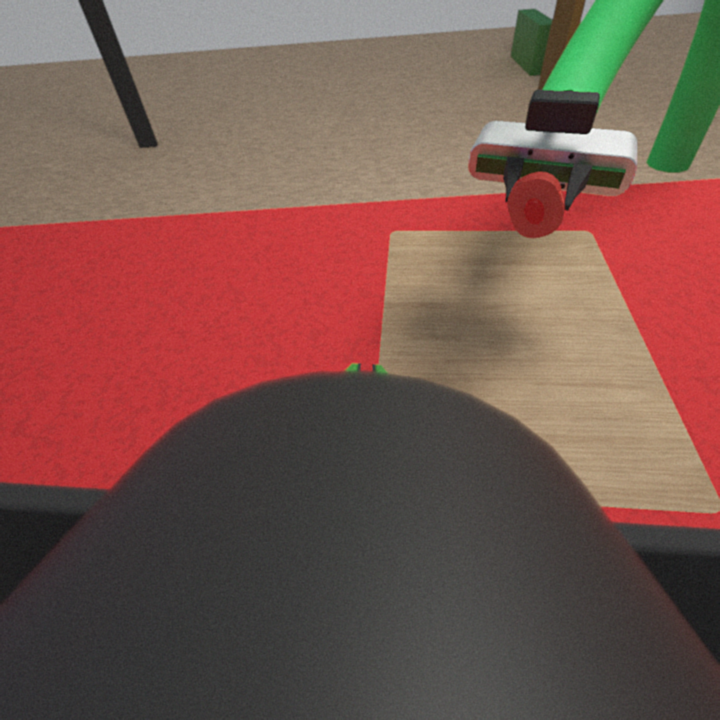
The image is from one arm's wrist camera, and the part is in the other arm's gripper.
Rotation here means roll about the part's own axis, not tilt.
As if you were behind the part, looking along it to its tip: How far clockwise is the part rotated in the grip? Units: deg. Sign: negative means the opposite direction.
28
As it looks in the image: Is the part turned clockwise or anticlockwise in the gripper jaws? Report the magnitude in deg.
anticlockwise, 28°
